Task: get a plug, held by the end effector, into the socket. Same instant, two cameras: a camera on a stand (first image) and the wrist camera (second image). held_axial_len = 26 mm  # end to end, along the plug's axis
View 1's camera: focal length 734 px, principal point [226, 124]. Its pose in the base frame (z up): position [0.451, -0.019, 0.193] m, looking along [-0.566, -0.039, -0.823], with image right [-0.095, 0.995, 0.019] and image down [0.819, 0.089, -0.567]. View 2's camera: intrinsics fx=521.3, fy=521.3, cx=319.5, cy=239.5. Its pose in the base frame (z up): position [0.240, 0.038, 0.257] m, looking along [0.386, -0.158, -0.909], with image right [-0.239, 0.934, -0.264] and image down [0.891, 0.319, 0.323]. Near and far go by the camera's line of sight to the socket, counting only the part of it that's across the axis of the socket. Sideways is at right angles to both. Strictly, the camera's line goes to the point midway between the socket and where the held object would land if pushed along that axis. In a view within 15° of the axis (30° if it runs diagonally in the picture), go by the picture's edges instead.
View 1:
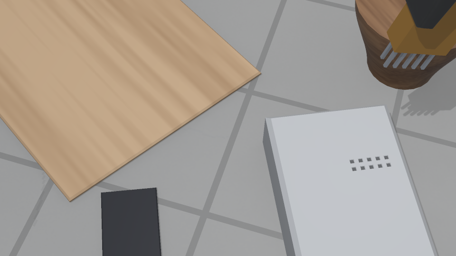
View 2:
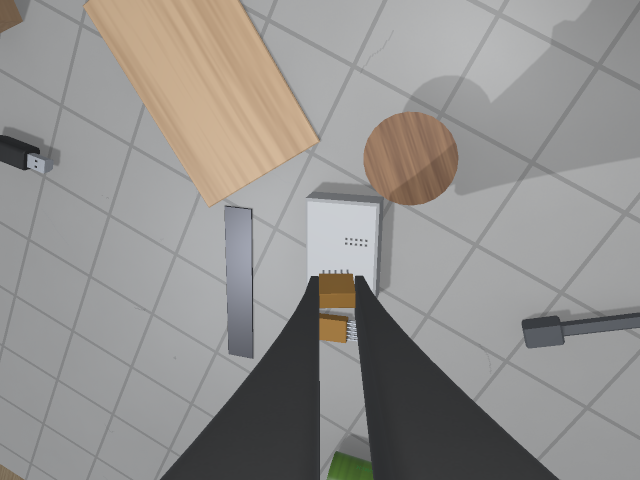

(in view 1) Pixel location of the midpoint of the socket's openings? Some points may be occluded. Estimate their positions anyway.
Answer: [370, 163]

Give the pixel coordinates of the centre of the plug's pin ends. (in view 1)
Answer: [402, 63]

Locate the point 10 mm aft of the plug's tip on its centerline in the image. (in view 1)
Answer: [422, 35]

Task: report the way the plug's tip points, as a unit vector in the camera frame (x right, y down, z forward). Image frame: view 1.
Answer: [-0.28, 0.57, 0.77]

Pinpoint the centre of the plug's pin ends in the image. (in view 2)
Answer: [335, 273]

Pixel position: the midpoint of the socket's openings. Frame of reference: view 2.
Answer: [356, 242]

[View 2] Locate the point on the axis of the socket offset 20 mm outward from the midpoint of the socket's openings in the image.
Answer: [347, 256]

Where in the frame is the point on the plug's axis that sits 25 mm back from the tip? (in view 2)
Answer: [337, 300]

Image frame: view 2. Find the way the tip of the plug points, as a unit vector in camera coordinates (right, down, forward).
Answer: [0.00, -0.35, 0.94]

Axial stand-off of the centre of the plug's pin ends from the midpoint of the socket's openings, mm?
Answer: 44 mm

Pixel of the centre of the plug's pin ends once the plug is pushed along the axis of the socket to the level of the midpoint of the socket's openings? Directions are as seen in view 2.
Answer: [356, 240]

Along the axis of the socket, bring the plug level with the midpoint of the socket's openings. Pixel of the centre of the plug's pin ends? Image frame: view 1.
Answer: [369, 159]

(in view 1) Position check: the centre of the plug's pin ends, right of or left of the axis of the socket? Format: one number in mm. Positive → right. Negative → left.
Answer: -1

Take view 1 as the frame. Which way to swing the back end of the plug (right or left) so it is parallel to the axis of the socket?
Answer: Left

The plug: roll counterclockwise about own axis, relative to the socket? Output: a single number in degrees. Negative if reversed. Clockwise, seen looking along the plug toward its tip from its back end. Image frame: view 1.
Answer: 1

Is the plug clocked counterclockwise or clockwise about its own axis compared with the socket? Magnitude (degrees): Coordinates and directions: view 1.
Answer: Counterclockwise, 1 degree

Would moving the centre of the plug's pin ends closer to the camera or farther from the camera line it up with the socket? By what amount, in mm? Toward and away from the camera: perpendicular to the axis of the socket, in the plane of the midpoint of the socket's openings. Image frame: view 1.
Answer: Closer, 1 mm

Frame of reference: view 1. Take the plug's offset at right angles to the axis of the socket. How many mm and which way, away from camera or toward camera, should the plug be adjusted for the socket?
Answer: 1 mm toward the camera.

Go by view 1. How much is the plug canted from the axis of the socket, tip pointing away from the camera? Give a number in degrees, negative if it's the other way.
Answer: -7

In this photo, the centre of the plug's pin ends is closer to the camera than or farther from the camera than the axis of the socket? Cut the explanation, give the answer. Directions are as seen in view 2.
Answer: Closer

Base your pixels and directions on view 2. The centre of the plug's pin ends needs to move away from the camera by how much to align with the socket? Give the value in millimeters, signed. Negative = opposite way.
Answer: 1
